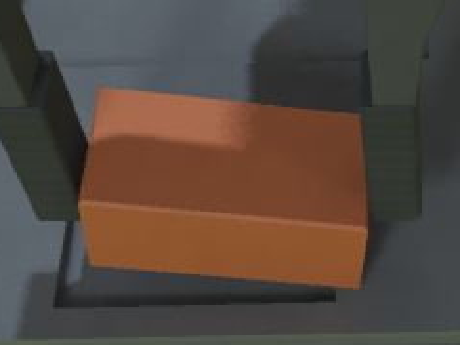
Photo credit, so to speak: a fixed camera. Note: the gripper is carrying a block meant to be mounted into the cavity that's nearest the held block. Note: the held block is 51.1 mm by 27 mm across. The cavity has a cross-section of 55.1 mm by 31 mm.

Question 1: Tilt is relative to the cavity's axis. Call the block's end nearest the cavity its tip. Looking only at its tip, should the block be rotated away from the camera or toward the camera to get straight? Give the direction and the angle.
Toward the camera, 3.5°
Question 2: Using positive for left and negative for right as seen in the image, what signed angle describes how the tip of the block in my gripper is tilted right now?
8.4°
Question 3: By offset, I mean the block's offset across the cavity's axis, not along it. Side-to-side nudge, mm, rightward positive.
-7 mm
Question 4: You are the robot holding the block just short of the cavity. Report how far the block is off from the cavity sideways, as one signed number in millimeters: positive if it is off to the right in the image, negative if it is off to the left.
+7 mm
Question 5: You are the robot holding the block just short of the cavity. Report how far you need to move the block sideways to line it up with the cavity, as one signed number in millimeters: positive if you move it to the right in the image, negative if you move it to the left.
-7 mm
